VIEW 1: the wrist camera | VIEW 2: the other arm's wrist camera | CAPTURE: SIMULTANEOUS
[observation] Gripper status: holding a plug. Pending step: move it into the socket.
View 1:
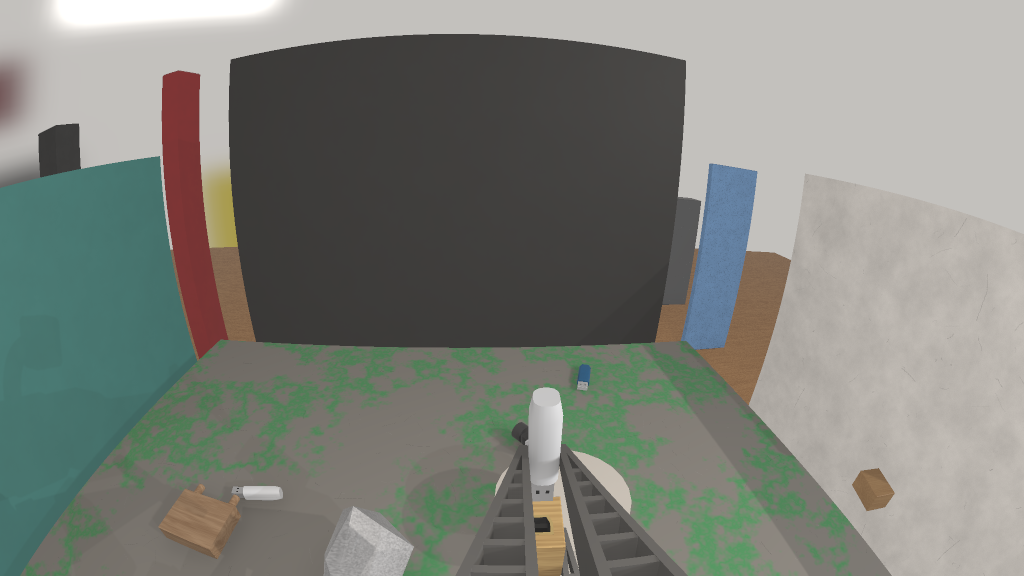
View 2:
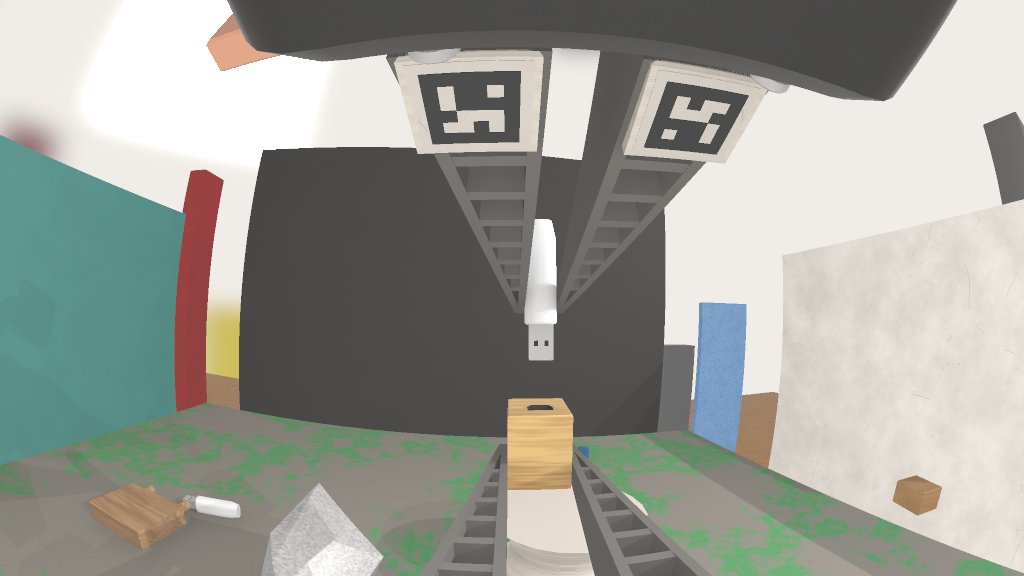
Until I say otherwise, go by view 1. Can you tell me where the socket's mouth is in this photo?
[539, 524]

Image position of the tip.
[541, 494]

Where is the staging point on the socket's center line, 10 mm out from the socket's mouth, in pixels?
[540, 510]

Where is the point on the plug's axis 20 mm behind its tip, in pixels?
[543, 458]

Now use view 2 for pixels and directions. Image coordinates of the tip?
[540, 359]

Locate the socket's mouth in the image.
[539, 407]

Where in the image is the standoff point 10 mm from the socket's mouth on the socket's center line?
[540, 378]

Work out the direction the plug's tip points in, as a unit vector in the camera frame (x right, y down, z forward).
[0.00, 1.00, -0.09]

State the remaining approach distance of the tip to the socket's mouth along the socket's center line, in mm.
16.0 mm

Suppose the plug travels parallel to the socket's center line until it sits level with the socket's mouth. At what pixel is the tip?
[540, 405]

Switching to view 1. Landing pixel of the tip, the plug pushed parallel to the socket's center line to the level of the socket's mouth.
[540, 518]

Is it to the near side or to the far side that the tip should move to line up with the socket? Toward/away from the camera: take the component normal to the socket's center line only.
Near side

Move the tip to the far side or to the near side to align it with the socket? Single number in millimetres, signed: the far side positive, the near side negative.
-3.3
